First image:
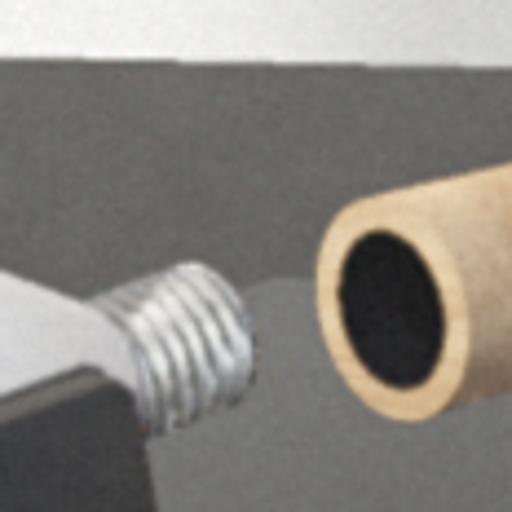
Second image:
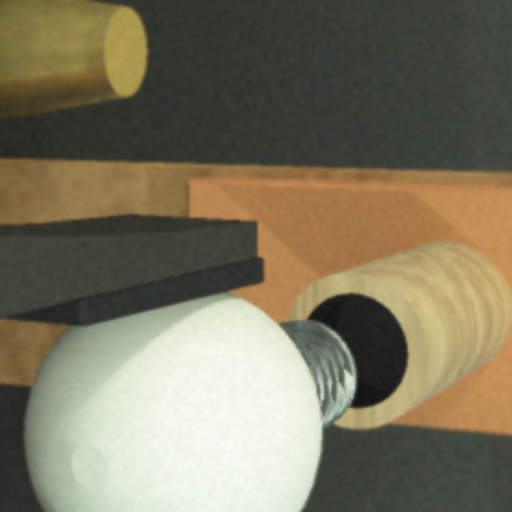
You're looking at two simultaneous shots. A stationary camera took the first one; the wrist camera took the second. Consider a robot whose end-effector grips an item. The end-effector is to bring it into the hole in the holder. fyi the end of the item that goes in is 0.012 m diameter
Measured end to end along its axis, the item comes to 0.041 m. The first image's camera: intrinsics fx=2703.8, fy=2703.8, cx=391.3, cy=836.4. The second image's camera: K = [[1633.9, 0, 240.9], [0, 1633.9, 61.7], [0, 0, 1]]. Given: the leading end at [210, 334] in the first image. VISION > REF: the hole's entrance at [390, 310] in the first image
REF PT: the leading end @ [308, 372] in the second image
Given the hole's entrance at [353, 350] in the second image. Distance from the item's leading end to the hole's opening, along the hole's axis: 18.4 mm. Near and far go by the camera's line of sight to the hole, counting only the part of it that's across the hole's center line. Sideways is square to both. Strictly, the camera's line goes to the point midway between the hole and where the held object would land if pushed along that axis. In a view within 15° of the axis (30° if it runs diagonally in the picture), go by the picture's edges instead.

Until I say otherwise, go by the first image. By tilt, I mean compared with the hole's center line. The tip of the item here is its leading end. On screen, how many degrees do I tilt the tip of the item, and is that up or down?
5°, down

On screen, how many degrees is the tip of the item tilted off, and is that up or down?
5°, up

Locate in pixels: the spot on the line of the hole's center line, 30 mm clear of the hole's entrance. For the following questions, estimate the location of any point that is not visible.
[100, 389]

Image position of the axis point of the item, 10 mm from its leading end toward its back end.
[112, 372]

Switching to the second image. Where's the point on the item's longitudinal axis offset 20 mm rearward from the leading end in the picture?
[215, 412]

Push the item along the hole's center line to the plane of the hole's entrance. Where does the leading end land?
[367, 345]

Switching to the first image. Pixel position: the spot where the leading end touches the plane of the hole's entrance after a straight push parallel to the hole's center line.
[383, 289]

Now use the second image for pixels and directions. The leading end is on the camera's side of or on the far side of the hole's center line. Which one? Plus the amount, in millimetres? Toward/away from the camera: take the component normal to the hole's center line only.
2 mm to the camera's side
